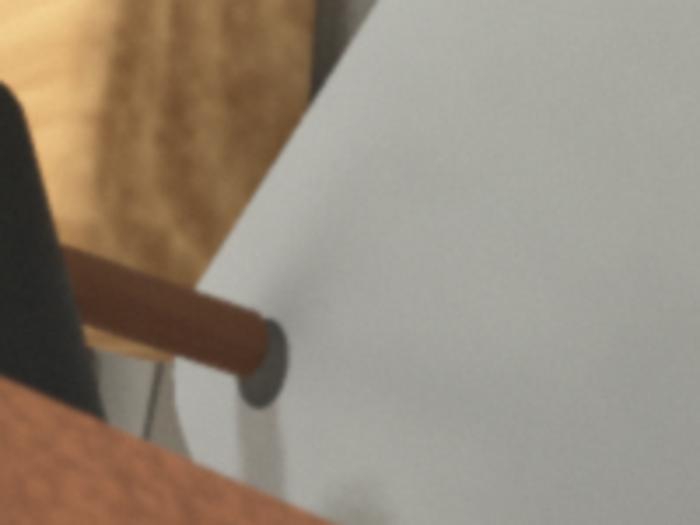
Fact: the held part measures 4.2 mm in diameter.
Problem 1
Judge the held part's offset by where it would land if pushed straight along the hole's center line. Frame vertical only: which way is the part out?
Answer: Toward the top
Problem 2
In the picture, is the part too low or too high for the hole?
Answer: It's too high in the picture.
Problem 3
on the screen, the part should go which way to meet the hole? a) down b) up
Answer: a
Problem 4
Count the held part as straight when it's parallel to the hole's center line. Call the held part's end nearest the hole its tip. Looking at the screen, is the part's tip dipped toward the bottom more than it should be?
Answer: Yes
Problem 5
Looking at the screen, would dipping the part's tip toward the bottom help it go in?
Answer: No
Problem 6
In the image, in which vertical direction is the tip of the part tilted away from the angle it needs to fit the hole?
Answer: Down
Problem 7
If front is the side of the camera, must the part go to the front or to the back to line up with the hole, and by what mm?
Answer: To the front, 1.2 mm.
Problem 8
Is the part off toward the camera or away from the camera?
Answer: away from the camera
